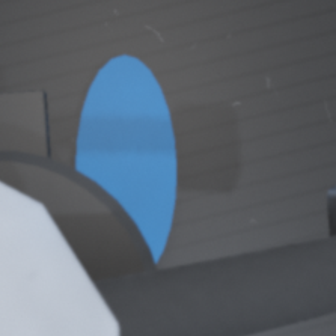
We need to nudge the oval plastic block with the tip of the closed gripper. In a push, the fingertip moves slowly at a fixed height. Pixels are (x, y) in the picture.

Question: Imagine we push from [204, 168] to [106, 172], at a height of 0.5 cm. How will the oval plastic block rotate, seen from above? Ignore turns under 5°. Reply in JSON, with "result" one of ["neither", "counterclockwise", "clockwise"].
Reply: {"result": "neither"}

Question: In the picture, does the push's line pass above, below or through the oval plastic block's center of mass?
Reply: Through it

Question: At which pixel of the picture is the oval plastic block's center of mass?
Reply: [126, 170]

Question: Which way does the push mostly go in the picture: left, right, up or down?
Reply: left
